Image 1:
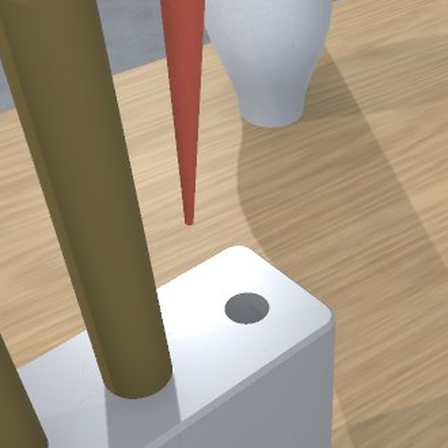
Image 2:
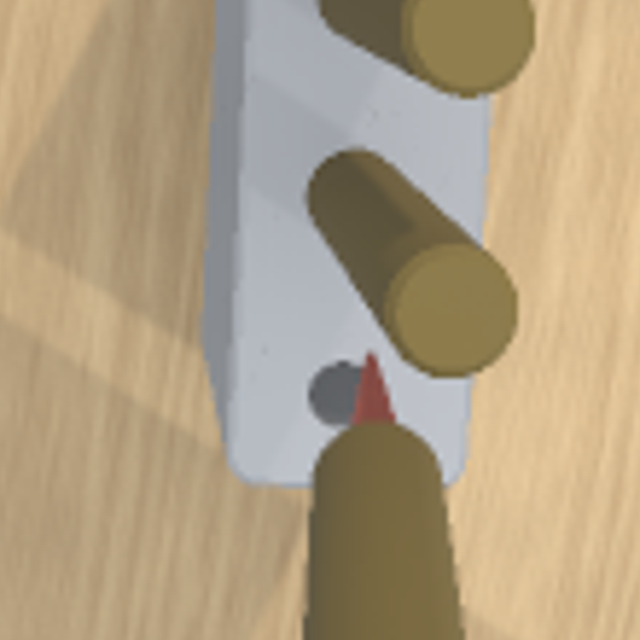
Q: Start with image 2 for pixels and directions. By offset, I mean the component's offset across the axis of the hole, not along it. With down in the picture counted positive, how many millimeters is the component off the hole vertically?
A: -10.2 mm
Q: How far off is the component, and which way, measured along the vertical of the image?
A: 10.2 mm toward the top
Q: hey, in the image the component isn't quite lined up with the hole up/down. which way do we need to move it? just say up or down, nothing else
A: down
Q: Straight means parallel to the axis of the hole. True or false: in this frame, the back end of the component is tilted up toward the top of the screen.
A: False
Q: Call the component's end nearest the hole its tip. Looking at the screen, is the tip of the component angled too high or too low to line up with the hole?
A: Too high
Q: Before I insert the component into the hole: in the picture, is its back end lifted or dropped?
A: Dropped
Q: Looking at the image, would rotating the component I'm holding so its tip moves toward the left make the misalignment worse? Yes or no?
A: No
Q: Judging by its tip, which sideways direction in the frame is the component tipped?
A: Right
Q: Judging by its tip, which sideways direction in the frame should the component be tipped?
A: Left
